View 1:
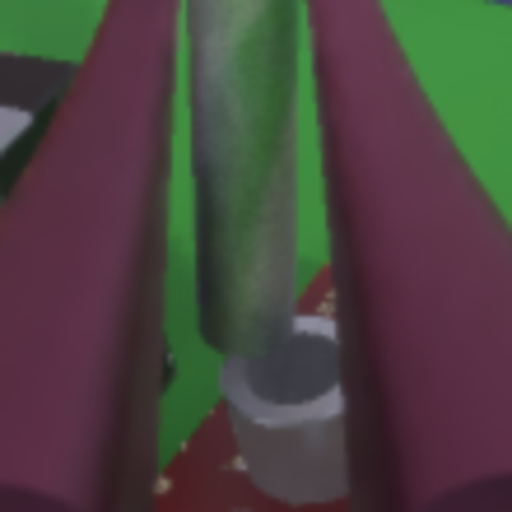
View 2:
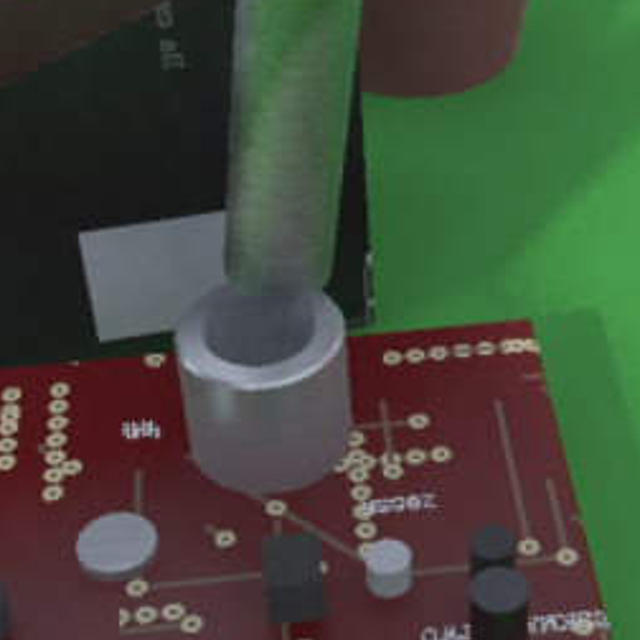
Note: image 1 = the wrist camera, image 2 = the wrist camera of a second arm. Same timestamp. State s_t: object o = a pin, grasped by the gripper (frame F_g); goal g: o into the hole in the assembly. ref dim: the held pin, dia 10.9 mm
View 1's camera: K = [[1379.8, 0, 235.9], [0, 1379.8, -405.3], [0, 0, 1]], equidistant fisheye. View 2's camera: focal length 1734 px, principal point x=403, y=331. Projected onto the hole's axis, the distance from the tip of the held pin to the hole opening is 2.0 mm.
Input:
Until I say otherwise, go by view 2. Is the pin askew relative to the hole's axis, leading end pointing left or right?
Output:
left

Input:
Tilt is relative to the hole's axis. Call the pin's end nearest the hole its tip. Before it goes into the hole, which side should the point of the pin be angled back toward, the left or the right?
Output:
It should be angled back toward the right.
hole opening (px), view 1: x=295, y=367
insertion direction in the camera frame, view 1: [0.18, 0.95, 0.25]
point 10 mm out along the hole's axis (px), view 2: x=249, y=248
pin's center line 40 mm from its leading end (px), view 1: x=243, y=23
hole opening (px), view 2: x=259, y=328
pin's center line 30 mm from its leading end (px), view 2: x=296, y=23
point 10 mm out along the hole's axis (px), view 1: x=279, y=305
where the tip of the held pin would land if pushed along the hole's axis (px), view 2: x=279, y=280

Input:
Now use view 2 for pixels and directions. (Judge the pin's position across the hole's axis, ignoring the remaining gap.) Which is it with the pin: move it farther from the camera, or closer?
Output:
Move it closer to the camera, 7.2 mm.

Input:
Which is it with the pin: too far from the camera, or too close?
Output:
Too far from the camera, 7.2 mm.
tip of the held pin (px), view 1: x=246, y=325

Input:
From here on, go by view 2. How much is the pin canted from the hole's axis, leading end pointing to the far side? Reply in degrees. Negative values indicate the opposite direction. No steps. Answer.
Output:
7.2

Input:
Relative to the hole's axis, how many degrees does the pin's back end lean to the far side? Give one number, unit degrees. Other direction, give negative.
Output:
-7.2
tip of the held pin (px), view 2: x=277, y=264
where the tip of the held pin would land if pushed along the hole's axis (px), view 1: x=249, y=336
